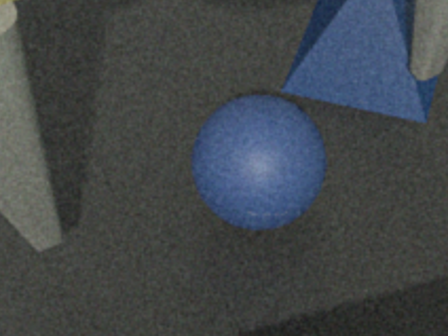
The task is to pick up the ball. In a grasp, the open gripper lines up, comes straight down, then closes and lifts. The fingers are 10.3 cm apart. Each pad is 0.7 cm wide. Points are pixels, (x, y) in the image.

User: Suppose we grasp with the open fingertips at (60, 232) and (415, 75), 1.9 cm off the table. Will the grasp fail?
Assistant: No
